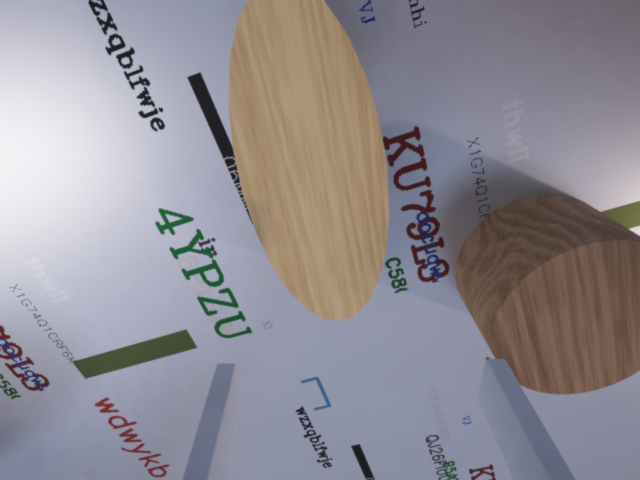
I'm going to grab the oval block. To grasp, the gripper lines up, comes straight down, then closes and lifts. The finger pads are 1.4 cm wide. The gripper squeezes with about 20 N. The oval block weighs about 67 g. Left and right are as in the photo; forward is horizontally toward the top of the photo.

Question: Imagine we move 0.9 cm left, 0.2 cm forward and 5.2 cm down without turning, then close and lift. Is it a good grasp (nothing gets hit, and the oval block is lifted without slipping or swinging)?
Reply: Yes.

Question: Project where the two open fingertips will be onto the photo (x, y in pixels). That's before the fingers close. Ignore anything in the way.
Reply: (237, 272) and (405, 269)

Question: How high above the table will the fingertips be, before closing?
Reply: 1.8 cm

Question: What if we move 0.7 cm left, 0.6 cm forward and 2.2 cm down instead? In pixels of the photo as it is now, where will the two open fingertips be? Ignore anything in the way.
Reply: (228, 312) and (435, 309)

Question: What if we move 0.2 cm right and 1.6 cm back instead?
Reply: (250, 426) and (475, 422)

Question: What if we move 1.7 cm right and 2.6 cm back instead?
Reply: (306, 449) and (522, 445)

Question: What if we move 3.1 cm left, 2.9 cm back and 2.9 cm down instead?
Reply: (172, 381) and (348, 378)
